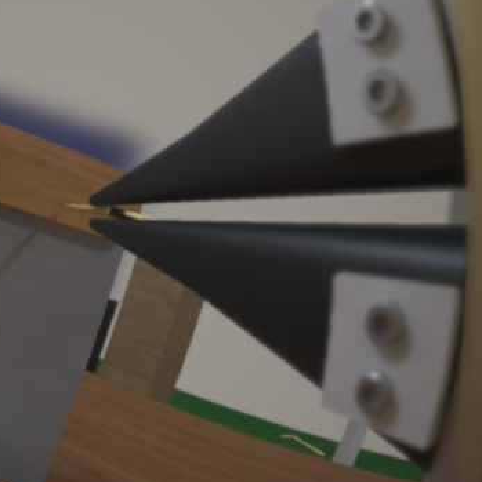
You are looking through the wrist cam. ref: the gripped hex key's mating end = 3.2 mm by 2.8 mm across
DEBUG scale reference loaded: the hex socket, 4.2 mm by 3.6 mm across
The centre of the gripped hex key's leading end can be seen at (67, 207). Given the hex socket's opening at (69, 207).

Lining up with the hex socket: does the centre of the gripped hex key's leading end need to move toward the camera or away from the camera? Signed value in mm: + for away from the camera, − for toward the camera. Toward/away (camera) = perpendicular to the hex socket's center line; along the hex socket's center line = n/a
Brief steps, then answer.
Tip at (67, 207), hex socket at (69, 207)
Gap along the axis ≈ 5.5 mm
Pushed straight in, it lands at (63, 207)
Its miss has a component of 6.2 px toward the camera
Scale that way ≈ 2.24 px/mm
Offset = 6.2 / 2.24 = 2.8 mm
So: 2.8

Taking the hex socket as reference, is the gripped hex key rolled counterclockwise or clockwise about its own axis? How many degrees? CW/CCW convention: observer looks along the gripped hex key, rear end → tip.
Can't tell exactly from this view: probably between 22° clockwise and 23° counterclockwise. A closer look or another angle would help.

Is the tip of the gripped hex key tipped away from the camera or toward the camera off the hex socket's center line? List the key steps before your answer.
Tip at (67, 207)
50 mm back along its center line: (112, 211)
If it were straight, that would be at (119, 204)
The difference has a component of 6.8 px toward the camera
At about 3.03 px/mm, that's 6.8 / 3.03 = 2.2 mm
Its rear end leans asin(2.2 / 50) = 3° that way, so its tip points away from the camera
So: away

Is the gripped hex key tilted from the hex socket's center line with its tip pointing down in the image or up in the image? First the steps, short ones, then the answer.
Tip at (67, 207)
50 mm back along its center line: (112, 211)
If it were straight, that would be at (119, 204)
The difference has a component of 6.3 px down in the image
At about 3.35 px/mm, that's 6.3 / 3.35 = 1.9 mm
Its rear end leans asin(1.9 / 50) = 2° that way, so its tip points up in the image
So: up

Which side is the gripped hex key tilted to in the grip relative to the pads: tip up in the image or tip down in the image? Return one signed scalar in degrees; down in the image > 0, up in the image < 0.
-2
